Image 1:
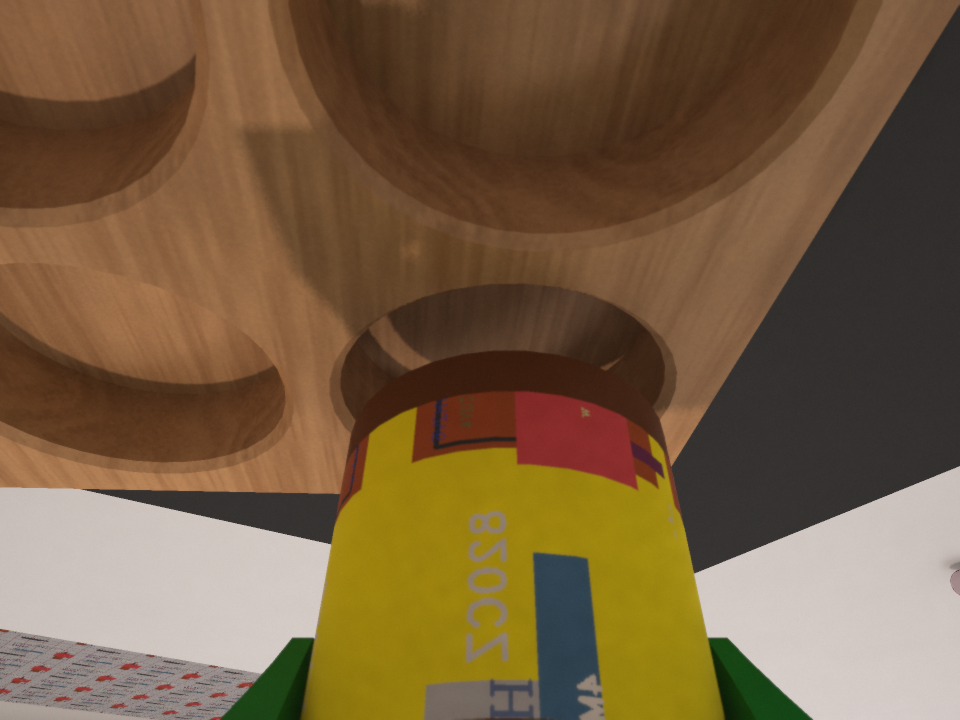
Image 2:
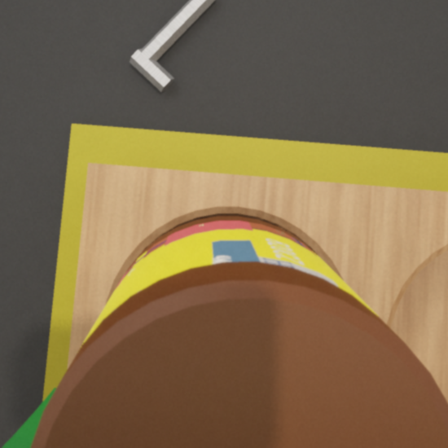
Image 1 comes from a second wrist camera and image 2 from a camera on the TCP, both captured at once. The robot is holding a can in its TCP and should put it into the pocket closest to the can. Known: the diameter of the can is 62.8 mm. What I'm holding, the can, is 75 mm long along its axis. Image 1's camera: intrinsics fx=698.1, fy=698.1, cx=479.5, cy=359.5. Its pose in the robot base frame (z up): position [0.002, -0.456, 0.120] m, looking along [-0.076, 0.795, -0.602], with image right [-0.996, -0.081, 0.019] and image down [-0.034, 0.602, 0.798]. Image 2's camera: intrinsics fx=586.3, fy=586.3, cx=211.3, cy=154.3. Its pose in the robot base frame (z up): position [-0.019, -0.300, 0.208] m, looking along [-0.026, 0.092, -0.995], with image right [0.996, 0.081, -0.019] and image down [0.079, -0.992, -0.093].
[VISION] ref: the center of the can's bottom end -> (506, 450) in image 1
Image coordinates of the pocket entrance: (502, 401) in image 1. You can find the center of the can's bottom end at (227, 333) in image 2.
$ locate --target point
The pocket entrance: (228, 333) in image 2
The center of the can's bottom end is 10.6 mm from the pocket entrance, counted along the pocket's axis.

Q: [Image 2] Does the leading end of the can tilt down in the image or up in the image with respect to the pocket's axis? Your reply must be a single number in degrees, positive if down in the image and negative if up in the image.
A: -7
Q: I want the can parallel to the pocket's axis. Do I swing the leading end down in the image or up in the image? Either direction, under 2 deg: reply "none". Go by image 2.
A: Down
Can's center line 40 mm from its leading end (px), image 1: (509, 648)
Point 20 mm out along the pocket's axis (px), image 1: (506, 487)
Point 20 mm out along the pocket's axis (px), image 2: (229, 350)
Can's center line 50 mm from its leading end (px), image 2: (238, 423)
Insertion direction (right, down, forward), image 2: [0.02, 0.09, 1.00]
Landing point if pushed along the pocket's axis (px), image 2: (227, 325)
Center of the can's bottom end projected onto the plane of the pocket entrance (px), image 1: (504, 407)
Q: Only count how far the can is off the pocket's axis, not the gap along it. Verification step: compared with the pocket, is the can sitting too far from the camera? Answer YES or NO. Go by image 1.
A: YES
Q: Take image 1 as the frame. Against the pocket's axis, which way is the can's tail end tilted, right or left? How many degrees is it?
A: Left, 1 deg
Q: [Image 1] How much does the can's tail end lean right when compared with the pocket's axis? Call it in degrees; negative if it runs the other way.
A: -1
